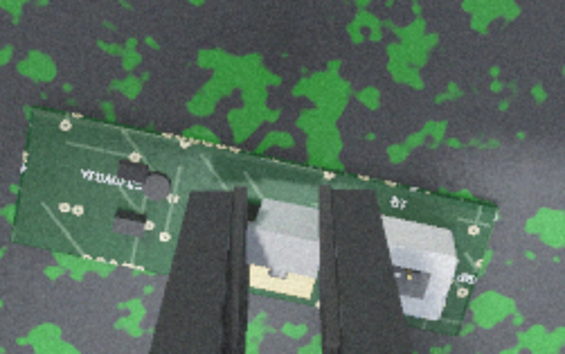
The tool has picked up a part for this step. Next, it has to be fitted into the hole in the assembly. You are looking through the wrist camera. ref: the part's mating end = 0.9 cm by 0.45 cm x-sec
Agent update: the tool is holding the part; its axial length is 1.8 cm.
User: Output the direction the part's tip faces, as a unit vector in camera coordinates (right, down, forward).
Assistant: [0.08, -0.08, 0.99]

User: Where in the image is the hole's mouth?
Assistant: (397, 280)

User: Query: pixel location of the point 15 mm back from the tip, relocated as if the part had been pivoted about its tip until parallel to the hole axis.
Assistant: (287, 273)

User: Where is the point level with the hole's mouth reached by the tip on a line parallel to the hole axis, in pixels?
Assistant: (290, 210)

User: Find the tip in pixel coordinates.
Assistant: (290, 217)

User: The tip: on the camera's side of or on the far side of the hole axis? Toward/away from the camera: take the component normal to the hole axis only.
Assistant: camera's side

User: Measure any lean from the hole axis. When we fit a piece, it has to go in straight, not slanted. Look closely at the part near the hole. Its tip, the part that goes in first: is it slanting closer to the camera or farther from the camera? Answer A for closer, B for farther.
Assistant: B

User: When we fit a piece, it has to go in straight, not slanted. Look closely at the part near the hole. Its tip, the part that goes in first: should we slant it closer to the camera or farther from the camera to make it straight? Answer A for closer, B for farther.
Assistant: A

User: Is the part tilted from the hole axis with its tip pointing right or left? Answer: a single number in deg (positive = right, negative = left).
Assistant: 1.5

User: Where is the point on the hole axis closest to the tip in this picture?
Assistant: (398, 288)

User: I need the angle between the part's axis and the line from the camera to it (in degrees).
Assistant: 15.4 degrees

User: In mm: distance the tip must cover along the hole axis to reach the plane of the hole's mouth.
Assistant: 2.1 mm

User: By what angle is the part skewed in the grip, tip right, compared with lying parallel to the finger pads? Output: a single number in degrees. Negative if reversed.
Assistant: 3.4

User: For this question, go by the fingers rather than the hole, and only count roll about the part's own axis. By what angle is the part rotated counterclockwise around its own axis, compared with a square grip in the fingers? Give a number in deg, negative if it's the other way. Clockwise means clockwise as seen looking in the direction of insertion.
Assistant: -11.4

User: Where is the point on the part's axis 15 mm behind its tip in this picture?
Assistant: (283, 246)
